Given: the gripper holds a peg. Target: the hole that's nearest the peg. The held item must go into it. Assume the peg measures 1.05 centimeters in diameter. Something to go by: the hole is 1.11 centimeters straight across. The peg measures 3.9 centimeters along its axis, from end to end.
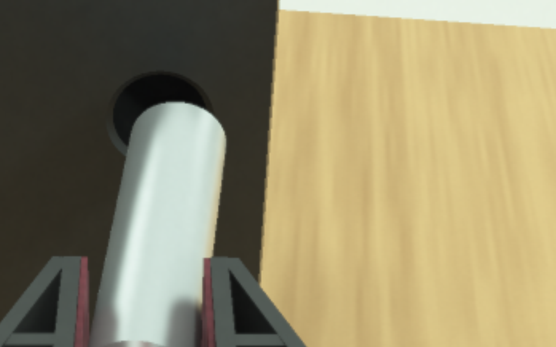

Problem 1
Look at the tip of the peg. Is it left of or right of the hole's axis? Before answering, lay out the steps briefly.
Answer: Tip at (179, 133), hole at (160, 120)
Gap along the axis ≈ 8.9 mm
Pushed straight in, it lands at (178, 97)
Its miss has a component of 18.8 px right
Scale that way ≈ 8.58 px/mm
Offset = 18.8 / 8.58 = 2.2 mm
So: Right
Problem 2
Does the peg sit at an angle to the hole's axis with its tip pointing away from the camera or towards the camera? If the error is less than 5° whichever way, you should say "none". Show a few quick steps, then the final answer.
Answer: Tip at (179, 133)
30 mm back along its center line: (148, 324)
If it were straight, that would be at (184, 285)
The difference has a component of 41.1 px away from the camera
At about 8.67 px/mm, that's 41.1 / 8.67 = 4.7 mm
Its back end leans asin(4.7 / 30) = 9° that way, so its tip points towards the camera
So: Towards
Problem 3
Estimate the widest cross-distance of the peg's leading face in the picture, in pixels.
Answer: 72 px
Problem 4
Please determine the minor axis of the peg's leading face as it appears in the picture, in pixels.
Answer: 56 px
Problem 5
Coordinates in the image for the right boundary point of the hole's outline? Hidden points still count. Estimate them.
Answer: (207, 119)
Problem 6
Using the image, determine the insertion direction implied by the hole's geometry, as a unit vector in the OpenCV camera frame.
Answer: [-0.03, -0.53, 0.85]
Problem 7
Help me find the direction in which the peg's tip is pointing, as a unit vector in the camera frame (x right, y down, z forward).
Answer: [0.09, -0.65, 0.75]
